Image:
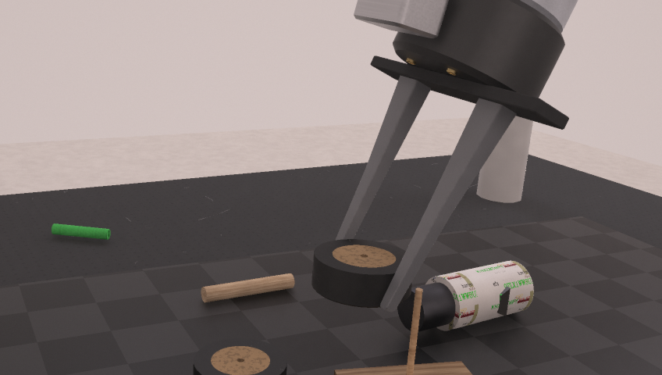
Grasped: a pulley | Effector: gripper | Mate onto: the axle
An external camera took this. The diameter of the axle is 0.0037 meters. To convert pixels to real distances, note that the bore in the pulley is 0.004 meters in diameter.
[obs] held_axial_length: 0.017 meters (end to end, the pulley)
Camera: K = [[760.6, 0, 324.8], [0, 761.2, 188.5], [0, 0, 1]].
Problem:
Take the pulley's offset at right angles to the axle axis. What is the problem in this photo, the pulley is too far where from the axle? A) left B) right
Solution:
A
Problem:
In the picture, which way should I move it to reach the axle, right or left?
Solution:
right
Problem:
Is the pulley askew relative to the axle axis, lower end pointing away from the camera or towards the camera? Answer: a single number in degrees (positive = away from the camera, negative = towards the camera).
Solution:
-1
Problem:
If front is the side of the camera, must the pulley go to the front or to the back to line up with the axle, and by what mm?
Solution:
To the back, 13 mm.
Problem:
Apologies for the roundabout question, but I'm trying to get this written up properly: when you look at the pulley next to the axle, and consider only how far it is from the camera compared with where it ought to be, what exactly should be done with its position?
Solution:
Move it farther from the camera
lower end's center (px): (361, 287)
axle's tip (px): (419, 289)
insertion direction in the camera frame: [-0.07, 0.96, 0.28]
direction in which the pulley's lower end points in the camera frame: [-0.08, 0.96, 0.26]
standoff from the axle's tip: 3 mm
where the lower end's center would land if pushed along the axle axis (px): (360, 292)
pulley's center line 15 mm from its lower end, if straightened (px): (363, 259)
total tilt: 1°
